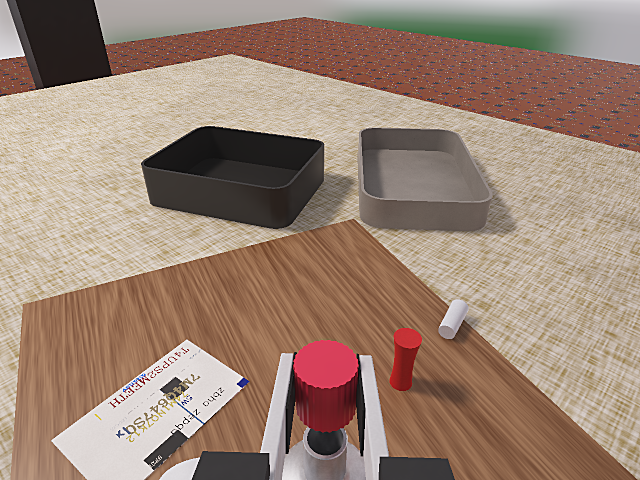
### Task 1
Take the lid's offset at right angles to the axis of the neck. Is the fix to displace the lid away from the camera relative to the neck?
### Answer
No
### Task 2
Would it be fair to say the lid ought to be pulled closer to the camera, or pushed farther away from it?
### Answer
pulled
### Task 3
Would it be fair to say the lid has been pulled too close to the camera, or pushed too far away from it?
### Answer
pushed
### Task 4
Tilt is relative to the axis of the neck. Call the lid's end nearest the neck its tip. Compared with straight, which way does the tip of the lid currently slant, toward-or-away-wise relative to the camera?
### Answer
Toward the camera
